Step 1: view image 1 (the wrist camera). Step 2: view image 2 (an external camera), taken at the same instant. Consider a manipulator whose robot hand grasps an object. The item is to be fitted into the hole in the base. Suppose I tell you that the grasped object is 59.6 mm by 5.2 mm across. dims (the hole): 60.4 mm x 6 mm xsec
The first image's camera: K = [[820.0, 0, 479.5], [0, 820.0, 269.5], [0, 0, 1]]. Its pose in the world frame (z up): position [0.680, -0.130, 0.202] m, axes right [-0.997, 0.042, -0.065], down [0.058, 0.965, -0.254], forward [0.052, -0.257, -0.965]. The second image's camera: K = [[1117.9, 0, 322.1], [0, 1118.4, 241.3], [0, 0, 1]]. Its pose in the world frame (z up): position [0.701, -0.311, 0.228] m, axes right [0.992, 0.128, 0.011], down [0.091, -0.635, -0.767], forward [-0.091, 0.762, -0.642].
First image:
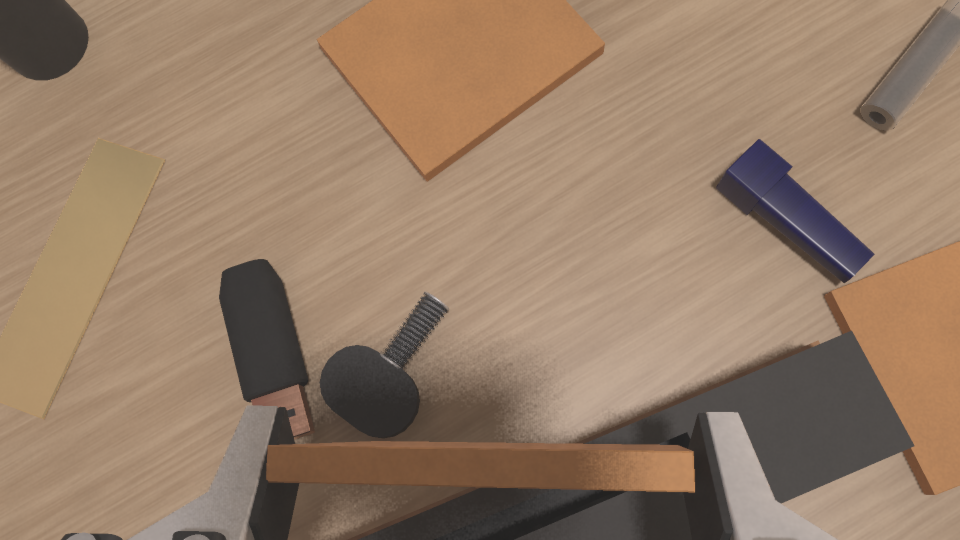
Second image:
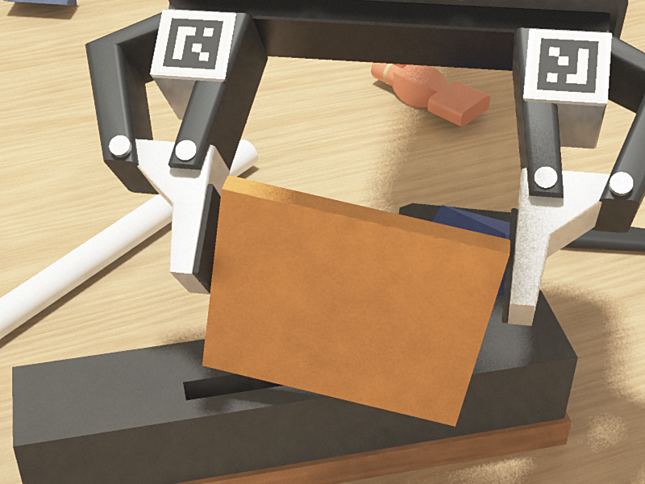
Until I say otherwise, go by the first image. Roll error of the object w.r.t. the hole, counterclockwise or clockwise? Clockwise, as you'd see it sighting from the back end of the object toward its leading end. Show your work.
Across its leading end, its midline runs from (521, 470) to (521, 442)
Matched to the hole, that would run from (526, 469) to (516, 443)
So it's rolled about 23° clockwise
Final answer: Clockwise

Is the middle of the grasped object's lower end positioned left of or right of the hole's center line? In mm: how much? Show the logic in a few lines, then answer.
Leading end at (521, 456), hole at (554, 505)
Gap along the axis ≈ 5.4 mm
Pushed straight in, it lands at (521, 457)
Its miss has a component of 32.2 px left
Scale that way ≈ 5.0 px/mm
Offset = 32.2 / 5.0 = 6.4 mm
Final answer: 6.4 mm left

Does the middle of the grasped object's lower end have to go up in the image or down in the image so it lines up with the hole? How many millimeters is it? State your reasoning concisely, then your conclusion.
Leading end at (521, 456), hole at (554, 505)
Gap along the axis ≈ 5.4 mm
Pushed straight in, it lands at (521, 457)
Its miss has a component of 47.7 px up in the image
Scale that way ≈ 5.15 px/mm
Offset = 47.7 / 5.15 = 9.3 mm
Final answer: 9.3 mm down

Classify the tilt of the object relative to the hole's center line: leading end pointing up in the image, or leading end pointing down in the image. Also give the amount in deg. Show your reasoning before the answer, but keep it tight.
Leading end at (521, 456)
50 mm back along its center line: (470, 467)
If it were straight, that would be at (515, 443)
The difference has a component of 23.3 px down in the image
At about 7.47 px/mm, that's 23.3 / 7.47 = 3.1 mm
Its back end leans asin(3.1 / 50) = 4° that way, so its leading end points up in the image
Final answer: 4° up

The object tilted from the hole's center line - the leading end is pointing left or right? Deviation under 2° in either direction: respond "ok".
Right

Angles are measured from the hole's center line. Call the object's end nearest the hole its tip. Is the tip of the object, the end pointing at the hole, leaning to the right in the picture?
Yes

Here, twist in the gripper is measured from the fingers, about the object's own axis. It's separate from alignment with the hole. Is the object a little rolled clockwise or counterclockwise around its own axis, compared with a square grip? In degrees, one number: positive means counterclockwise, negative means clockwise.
0
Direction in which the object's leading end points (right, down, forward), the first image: [0.19, 0.19, 0.96]
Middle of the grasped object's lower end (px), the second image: (329, 388)
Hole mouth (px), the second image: (309, 372)
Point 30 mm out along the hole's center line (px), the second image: (309, 279)
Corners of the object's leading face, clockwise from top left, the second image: (208, 351), (457, 411), (455, 427), (202, 366)
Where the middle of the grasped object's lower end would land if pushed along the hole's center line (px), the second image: (329, 404)

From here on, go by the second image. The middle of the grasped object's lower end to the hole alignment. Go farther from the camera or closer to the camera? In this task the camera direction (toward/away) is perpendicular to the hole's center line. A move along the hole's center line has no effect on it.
Farther

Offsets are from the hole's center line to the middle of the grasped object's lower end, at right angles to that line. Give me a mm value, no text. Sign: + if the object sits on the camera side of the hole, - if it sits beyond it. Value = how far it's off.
10.2
